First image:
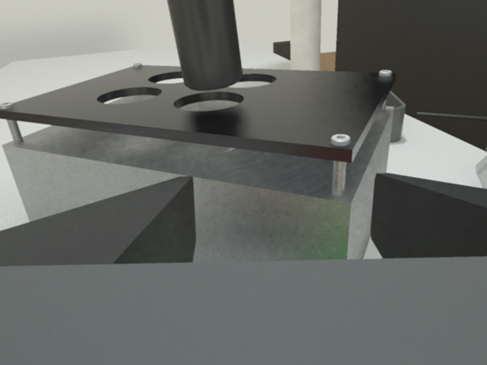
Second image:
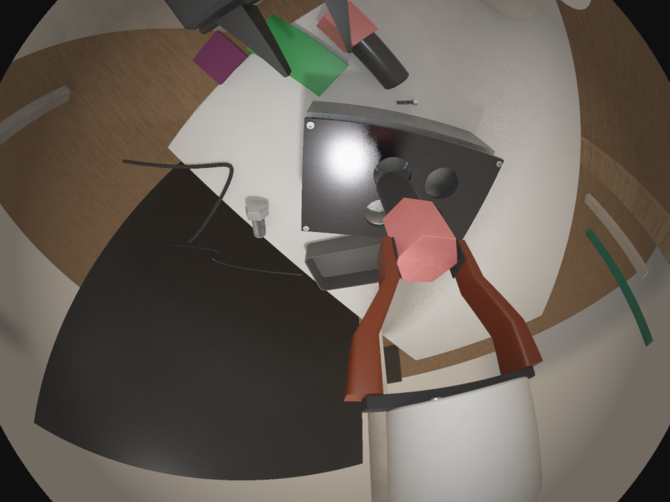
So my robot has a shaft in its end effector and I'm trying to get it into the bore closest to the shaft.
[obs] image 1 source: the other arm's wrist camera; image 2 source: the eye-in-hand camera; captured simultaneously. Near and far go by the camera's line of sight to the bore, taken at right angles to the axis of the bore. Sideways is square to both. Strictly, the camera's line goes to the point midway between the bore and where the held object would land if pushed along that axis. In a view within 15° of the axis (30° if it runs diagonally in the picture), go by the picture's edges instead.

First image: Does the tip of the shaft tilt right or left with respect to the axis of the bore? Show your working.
Tip at (214, 82)
30 mm back along its center line: (204, 22)
If it were straight, that would be at (208, 22)
The difference has a component of 4.3 px left
At about 2.01 px/mm, that's 4.3 / 2.01 = 2.1 mm
Its tail end leans asin(2.1 / 30) = 4° that way, so its tip points right
Final answer: Right
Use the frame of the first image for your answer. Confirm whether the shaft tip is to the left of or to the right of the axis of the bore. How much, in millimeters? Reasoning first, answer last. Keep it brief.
Tip at (214, 82), bore at (208, 100)
Gap along the axis ≈ 7.8 mm
Pushed straight in, it lands at (215, 96)
Its miss has a component of 6.9 px right
Scale that way ≈ 1.87 px/mm
Offset = 6.9 / 1.87 = 3.7 mm
Final answer: Right, 3.7 mm
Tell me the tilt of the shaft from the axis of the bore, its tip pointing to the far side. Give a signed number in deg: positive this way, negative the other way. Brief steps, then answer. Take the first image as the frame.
If it were straight, the shaft would be seen about 77° from end-on
It's seen about 74° from end-on
Its tail end leans 77 - 74 = 3° to the near side, so its tip points to the far side
Final answer: +3
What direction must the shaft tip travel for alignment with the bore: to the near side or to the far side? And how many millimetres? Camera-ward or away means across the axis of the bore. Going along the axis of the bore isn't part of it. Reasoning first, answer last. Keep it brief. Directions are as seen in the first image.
The first image: tip at (214, 82), bore at (208, 100)
The second image: tip at (392, 185), bore at (392, 174)
Let g be the gap along the axis, d the offset away from the first image's camera, and s the offset to the right in the first image
s ≈ 3.7 mm
In the first image it looks 9.3 mm out along the axis: 0.97 g + 0.26 d = 9.3
In the second image it looks 9.6 mm out along the axis: 0.5 g + 0.87 d - 0.03 s = 9.6
Solving: g = 7.8 mm, d = 6.7 mm
Final answer: Near side, 6.7 mm
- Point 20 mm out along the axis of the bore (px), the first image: (204, 61)
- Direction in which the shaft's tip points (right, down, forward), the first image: [0.12, 0.85, 0.50]
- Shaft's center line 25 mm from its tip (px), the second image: (399, 199)
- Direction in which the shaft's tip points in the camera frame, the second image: [-0.03, -0.68, 0.74]
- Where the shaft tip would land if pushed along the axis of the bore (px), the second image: (391, 181)
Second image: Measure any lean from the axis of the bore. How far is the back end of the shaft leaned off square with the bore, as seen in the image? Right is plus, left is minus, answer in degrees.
4°
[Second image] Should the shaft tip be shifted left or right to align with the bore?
Right
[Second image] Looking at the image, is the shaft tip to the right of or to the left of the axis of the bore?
Left
